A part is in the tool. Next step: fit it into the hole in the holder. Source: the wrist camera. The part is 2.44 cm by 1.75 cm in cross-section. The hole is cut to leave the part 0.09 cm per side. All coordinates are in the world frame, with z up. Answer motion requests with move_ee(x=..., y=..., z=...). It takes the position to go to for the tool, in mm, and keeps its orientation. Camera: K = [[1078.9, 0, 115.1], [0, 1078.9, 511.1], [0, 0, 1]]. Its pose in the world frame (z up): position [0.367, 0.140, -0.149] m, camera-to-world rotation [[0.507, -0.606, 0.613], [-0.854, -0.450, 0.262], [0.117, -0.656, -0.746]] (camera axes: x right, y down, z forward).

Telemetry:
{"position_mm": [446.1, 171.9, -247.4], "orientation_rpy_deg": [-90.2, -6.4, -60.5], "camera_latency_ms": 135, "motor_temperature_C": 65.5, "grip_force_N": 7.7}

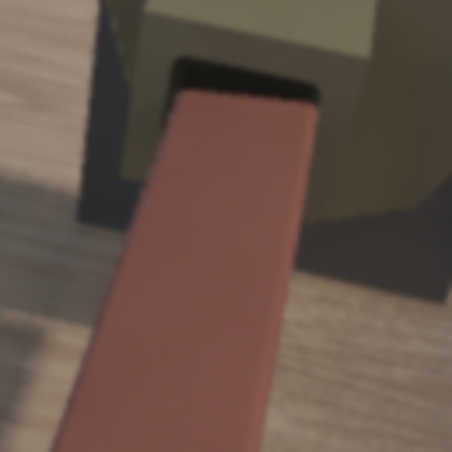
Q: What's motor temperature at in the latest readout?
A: 65.5 C
